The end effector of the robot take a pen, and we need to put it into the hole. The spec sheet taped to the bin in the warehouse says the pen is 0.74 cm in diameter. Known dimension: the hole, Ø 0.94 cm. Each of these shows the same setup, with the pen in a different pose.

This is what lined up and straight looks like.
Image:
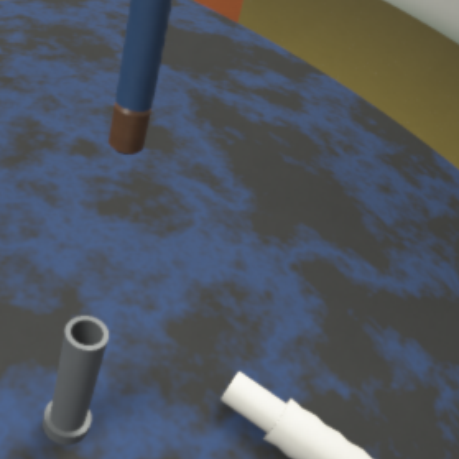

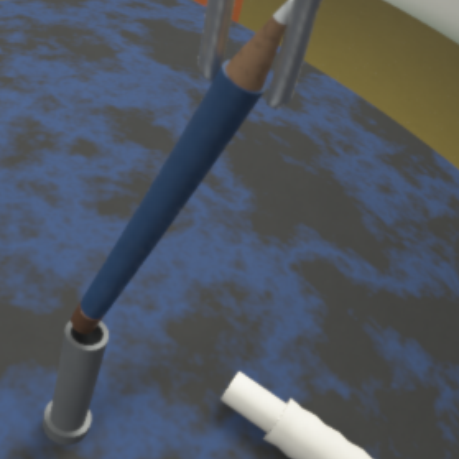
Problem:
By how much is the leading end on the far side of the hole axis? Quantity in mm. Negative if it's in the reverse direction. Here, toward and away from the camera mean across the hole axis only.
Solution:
1
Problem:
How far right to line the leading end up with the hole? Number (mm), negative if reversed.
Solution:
2
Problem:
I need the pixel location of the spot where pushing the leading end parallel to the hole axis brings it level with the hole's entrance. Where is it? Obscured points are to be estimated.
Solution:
[81, 329]

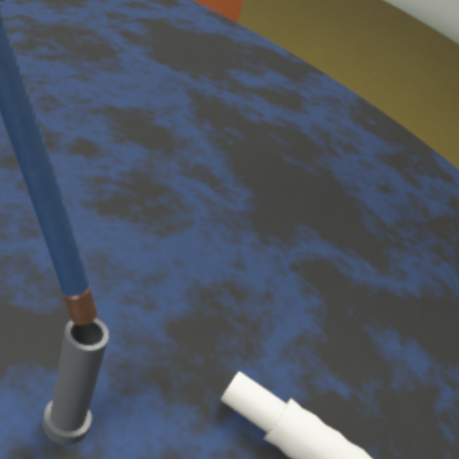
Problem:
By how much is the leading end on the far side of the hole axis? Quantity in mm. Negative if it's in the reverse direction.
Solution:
0
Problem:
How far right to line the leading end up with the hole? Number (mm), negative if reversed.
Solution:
1
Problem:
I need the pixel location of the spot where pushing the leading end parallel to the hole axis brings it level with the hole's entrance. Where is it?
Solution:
[82, 330]

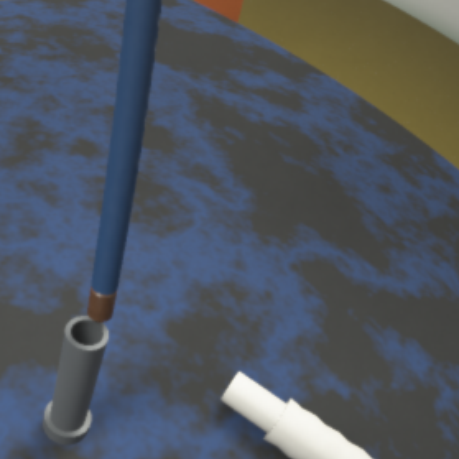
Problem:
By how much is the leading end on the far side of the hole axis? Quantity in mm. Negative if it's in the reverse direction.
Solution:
5
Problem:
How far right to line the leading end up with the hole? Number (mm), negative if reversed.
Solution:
-2
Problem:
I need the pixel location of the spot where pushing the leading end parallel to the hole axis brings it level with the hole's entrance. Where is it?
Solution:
[98, 320]
